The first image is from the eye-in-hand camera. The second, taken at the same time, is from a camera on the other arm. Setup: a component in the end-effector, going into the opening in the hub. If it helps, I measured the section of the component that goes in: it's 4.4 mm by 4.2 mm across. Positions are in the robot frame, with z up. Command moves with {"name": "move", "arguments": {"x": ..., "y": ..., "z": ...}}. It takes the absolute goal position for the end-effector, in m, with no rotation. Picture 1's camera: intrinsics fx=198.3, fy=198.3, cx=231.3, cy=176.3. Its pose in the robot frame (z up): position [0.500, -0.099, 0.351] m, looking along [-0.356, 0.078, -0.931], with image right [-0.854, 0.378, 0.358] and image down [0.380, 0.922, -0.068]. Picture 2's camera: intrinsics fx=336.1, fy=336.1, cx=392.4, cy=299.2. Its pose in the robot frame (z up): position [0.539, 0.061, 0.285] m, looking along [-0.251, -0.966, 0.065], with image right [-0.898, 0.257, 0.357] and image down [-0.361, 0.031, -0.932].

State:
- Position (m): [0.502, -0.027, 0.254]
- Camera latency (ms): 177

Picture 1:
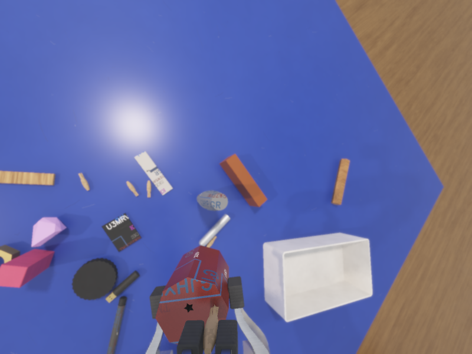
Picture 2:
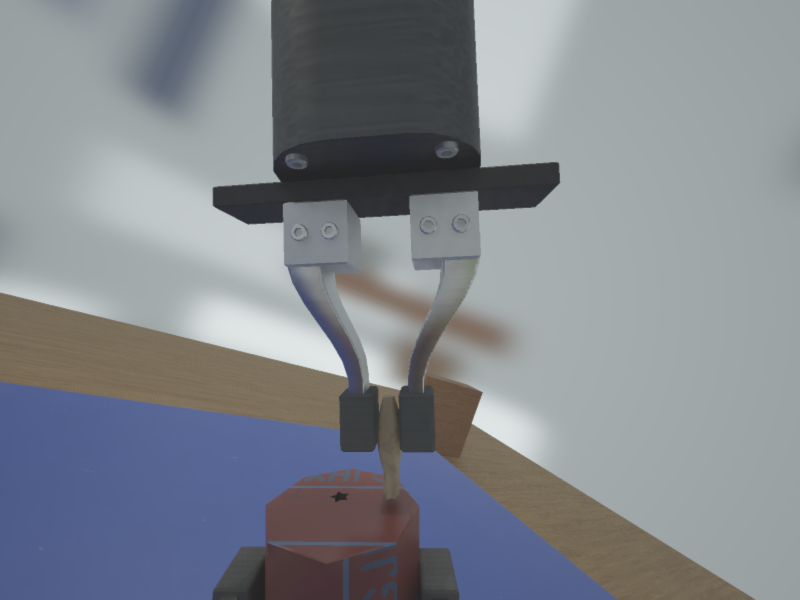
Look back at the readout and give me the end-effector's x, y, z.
[0.502, -0.027, 0.254]
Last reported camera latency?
177 ms
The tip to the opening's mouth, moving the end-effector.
{"name": "move", "arguments": {"x": 0.514, "y": -0.032, "z": 0.248}}
